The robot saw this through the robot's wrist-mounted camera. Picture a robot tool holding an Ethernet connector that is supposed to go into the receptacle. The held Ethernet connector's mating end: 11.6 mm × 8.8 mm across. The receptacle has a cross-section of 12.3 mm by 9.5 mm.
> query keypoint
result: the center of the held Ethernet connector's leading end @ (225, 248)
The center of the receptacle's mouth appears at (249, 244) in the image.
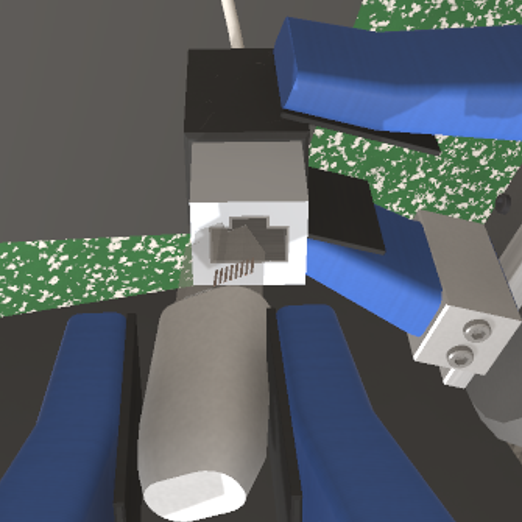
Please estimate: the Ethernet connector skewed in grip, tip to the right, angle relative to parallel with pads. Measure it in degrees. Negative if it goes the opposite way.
8
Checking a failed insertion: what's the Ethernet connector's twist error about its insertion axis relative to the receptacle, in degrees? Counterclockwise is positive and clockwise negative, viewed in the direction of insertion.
29°
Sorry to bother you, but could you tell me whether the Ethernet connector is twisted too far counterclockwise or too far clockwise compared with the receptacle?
Counterclockwise
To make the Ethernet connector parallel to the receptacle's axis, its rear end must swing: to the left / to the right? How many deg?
Right, 5°
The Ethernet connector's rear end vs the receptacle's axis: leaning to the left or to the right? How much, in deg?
Left, 5°
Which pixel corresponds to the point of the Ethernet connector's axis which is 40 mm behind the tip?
(198, 464)
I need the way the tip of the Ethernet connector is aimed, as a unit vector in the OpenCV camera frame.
[0.11, -0.53, 0.84]
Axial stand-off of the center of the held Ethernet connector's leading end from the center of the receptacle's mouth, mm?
1 mm
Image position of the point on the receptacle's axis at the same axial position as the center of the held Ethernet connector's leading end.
(249, 247)
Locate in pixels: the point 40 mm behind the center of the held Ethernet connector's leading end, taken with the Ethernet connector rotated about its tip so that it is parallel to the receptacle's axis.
(226, 465)
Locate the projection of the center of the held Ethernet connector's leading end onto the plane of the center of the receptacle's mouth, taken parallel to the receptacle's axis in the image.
(225, 245)
